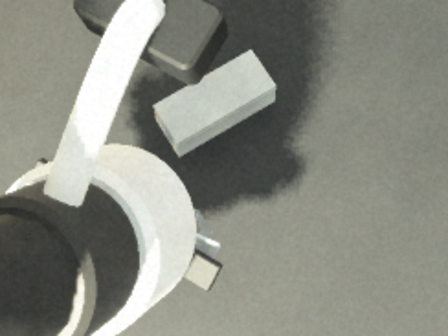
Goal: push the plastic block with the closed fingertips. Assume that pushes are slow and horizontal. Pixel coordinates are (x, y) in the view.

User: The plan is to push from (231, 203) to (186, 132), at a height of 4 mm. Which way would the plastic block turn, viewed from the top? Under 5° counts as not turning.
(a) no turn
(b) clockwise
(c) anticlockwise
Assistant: b
